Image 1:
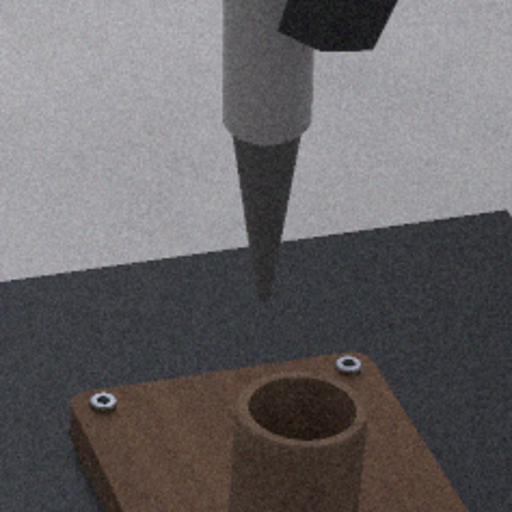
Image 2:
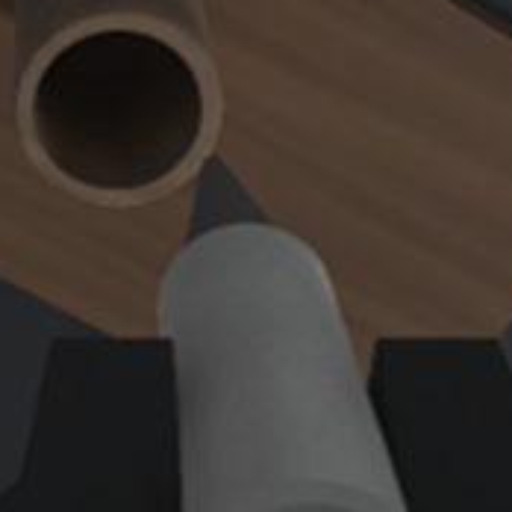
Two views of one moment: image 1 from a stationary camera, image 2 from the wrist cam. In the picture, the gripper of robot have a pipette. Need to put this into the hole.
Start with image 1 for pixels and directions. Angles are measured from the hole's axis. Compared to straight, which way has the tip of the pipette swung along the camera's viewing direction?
Away from the camera
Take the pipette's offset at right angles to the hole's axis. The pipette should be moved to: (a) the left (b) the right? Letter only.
b
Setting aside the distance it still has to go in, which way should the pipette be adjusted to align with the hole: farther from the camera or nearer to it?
Nearer
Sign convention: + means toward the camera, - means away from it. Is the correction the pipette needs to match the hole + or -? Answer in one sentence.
The correction is +.
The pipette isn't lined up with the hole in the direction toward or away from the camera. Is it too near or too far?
Too far
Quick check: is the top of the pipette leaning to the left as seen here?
Yes.
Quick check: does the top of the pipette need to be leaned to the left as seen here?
No.
